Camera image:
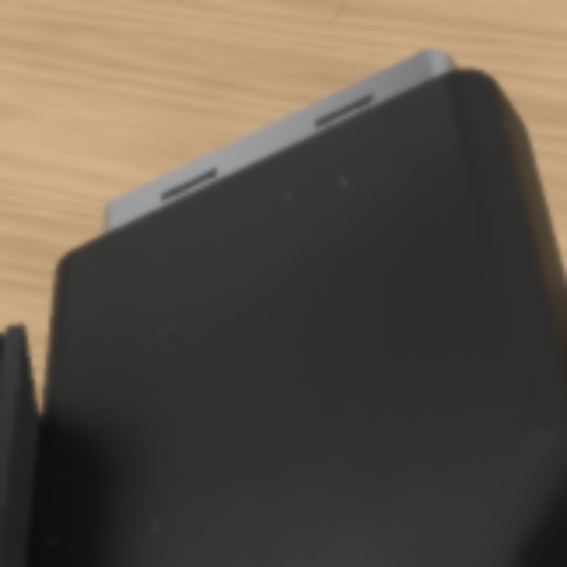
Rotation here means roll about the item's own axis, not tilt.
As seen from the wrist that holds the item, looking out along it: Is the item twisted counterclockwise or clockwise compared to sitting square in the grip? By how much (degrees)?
counterclockwise, 27°
